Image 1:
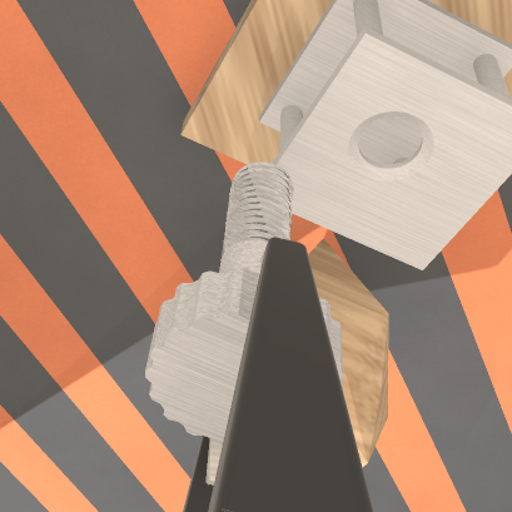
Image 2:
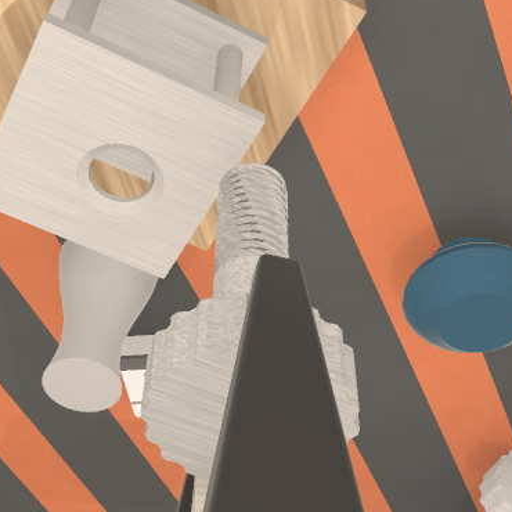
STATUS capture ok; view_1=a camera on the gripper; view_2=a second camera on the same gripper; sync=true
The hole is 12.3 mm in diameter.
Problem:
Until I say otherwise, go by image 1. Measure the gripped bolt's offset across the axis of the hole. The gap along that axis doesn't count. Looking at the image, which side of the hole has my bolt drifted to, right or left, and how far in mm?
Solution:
Left, 24.8 mm

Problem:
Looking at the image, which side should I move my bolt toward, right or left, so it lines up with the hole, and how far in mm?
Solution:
Right, 24.8 mm

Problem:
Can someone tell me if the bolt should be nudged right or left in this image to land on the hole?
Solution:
It should be nudged right.

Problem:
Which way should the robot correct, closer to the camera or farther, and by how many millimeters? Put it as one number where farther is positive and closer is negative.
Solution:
-2.1 mm

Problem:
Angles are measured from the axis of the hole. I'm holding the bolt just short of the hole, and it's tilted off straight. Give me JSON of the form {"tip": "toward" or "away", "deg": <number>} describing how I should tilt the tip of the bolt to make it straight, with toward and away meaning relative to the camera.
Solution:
{"tip": "toward", "deg": 2}
